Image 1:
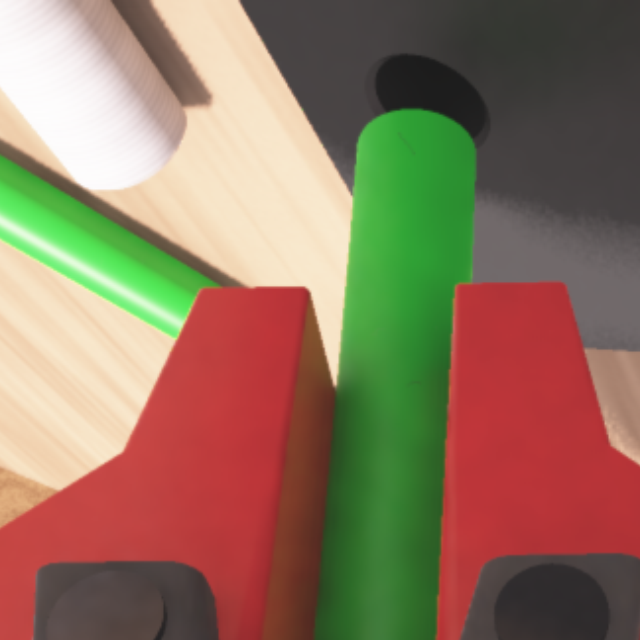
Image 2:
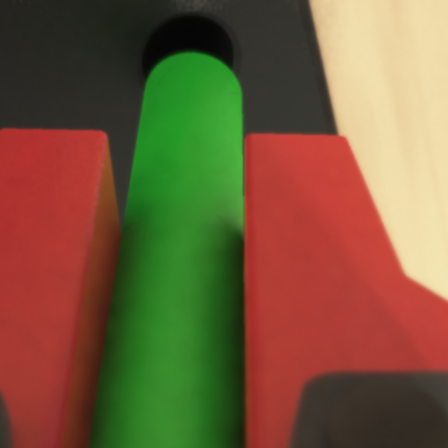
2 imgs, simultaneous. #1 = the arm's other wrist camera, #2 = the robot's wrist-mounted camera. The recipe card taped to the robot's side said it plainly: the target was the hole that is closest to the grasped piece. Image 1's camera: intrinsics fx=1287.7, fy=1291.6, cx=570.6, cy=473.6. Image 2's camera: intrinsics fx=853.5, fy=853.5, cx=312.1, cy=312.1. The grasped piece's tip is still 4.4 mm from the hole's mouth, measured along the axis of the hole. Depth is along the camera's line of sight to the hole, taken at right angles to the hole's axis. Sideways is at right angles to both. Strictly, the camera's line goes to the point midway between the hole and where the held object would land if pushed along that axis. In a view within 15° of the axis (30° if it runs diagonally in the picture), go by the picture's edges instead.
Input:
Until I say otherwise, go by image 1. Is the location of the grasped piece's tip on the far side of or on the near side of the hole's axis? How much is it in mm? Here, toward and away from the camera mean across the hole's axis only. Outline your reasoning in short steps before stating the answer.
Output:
Image 1: tip at (417, 152), hole at (427, 106)
Image 2: tip at (193, 97), hole at (190, 63)
Let g be the gap along the axis, d the offset away from image 1's camera, and s the offset to the right in image 1
s ≈ 0.6 mm
In image 1 it looks 2.8 mm out along the axis: 0.76 g + 0.64 d = 2.8
In image 2 it looks 2.3 mm out along the axis: 0.51 g - 0.56 d - 0.66 s = 2.3
Solving: g = 4.4 mm, d = -0.8 mm
Answer: 0.8 mm to the near side
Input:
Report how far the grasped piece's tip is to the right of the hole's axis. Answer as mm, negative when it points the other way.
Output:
0.6
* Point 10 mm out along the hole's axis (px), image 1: (372, 221)
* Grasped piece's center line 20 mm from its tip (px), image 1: (400, 424)
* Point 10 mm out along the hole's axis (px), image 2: (226, 127)
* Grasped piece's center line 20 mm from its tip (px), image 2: (181, 261)
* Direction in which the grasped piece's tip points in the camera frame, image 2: [-0.07, -0.68, 0.73]
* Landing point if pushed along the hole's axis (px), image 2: (179, 71)
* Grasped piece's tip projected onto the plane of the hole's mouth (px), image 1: (440, 103)
